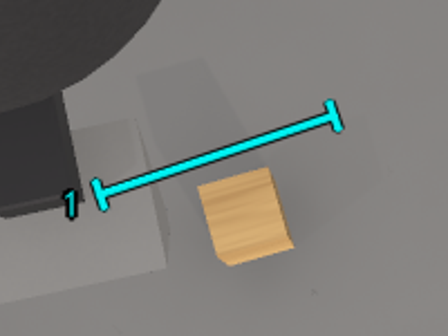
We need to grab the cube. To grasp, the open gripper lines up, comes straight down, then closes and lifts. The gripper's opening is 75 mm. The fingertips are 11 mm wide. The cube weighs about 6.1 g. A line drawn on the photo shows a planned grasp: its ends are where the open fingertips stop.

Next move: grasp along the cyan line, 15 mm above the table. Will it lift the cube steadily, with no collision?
No
